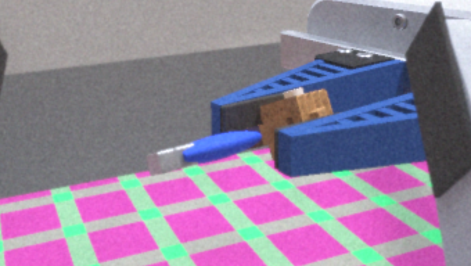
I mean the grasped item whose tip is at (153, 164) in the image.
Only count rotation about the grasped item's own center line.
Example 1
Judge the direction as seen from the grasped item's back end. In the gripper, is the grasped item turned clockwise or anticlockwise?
Clockwise

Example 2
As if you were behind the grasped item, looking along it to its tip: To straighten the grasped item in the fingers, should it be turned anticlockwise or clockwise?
Anticlockwise
